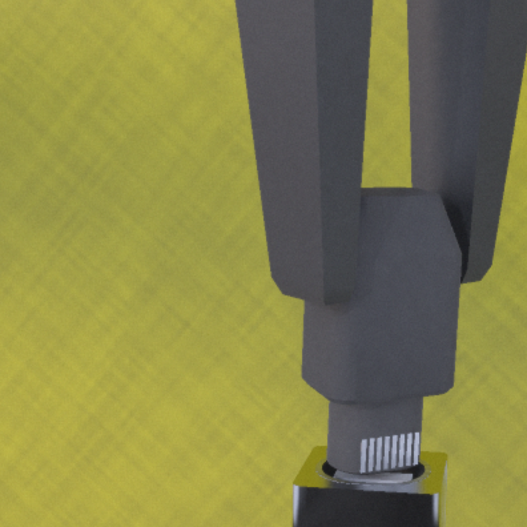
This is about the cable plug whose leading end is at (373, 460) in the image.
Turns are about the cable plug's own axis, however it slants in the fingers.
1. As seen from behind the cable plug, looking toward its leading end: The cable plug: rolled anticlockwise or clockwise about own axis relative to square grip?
clockwise

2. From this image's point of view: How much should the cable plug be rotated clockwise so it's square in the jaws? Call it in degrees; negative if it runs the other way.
-15
